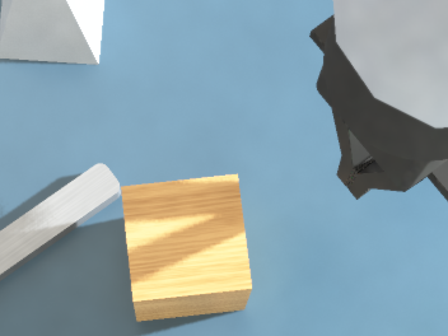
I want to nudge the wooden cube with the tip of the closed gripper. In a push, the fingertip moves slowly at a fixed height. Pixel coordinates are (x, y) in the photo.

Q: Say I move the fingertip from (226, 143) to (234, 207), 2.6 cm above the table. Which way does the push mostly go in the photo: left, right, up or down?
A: down

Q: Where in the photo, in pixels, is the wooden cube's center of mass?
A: (185, 250)

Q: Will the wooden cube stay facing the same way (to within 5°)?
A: No
